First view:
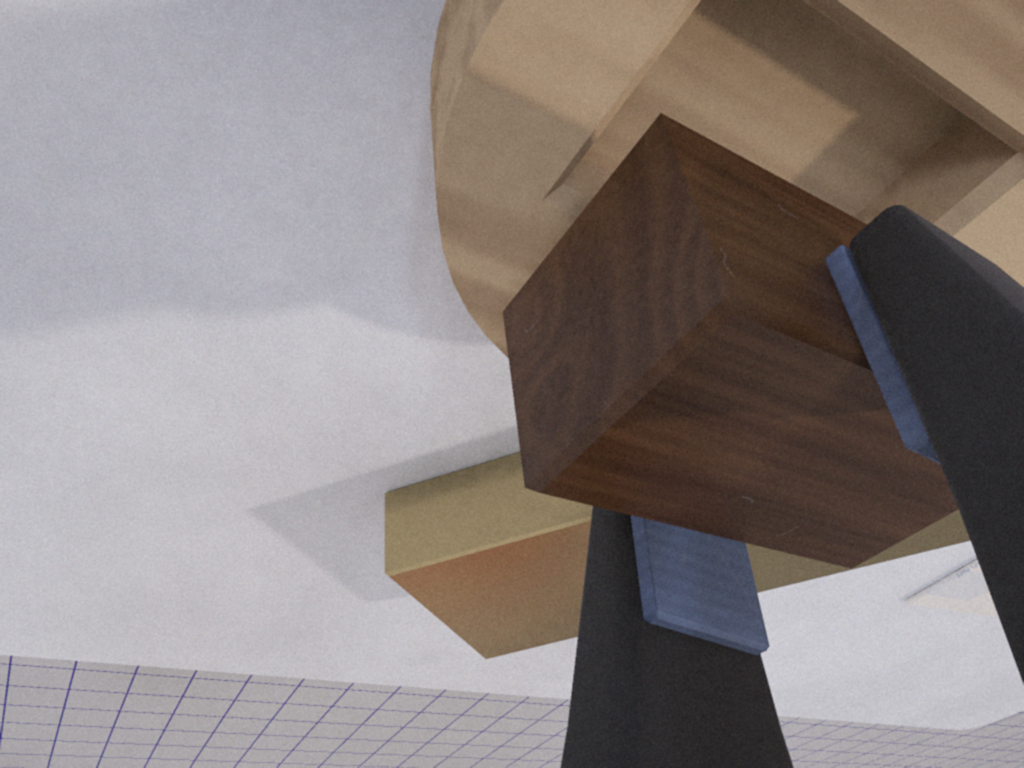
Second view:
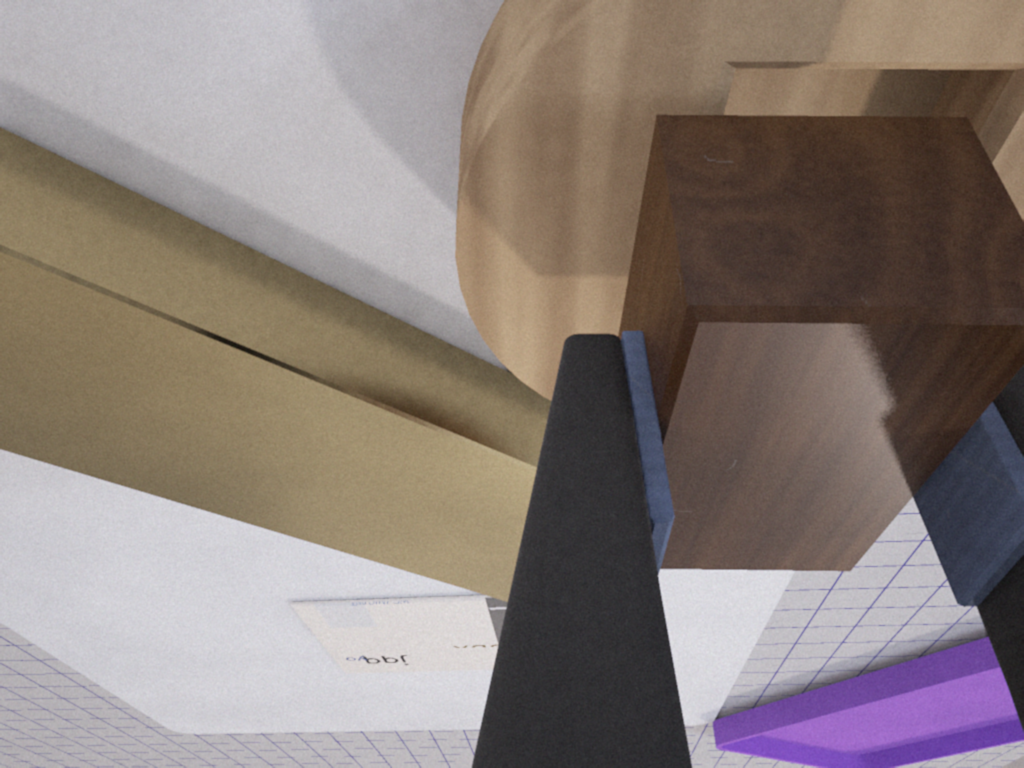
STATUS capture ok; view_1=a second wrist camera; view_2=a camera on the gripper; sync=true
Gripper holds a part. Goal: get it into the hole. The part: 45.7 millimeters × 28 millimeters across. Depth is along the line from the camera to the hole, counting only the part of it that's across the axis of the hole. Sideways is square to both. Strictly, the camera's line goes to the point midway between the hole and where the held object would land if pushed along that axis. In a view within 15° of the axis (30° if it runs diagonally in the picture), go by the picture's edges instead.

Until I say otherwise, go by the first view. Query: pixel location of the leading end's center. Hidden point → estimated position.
(735, 288)
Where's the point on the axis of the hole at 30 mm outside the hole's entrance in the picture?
(905, 371)
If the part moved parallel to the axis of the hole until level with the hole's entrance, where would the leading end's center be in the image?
(711, 230)
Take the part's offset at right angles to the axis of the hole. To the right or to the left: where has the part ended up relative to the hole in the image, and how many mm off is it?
To the left, 11.4 mm
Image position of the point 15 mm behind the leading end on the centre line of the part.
(774, 390)
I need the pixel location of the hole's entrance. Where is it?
(799, 178)
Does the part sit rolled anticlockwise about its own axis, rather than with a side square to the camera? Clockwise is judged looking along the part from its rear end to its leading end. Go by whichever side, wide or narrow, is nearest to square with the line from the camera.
yes
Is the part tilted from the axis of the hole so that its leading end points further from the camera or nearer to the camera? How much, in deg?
0.4 degrees nearer
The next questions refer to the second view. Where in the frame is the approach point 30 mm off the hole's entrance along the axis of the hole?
(874, 451)
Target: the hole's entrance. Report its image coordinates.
(810, 248)
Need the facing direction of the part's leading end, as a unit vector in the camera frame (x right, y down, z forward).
[0.01, -0.81, 0.59]
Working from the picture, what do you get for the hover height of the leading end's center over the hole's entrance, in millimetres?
10.5
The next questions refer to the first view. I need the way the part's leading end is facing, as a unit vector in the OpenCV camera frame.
[-0.09, -0.77, 0.63]
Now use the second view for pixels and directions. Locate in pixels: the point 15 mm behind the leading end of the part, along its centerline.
(772, 391)
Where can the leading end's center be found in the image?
(748, 285)
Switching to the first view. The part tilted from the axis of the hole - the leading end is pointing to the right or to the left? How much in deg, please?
0.6 degrees right
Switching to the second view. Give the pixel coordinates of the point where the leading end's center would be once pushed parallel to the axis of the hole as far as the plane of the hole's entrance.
(733, 222)
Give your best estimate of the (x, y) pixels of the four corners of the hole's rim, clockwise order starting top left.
(739, 79), (1022, 80), (858, 363), (664, 363)
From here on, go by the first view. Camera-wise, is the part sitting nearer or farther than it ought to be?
farther
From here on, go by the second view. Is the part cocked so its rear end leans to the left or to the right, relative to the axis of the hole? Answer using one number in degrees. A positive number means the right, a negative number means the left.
-0.7
